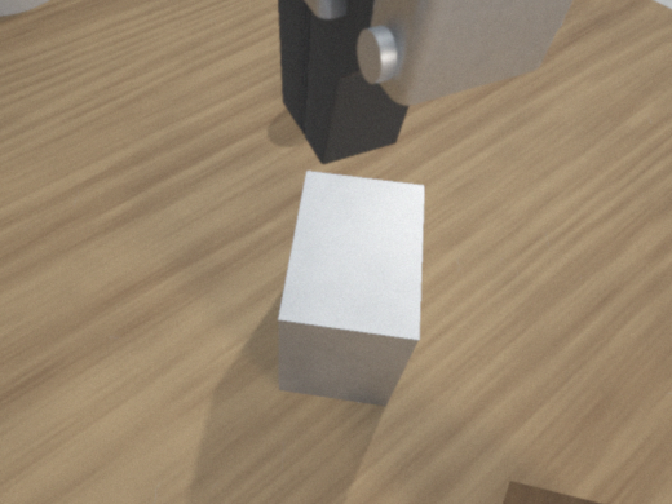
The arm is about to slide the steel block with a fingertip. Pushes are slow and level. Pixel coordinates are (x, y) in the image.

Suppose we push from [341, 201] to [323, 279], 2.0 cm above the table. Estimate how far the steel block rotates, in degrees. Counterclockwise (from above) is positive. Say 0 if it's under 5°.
9

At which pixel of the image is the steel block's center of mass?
[347, 293]
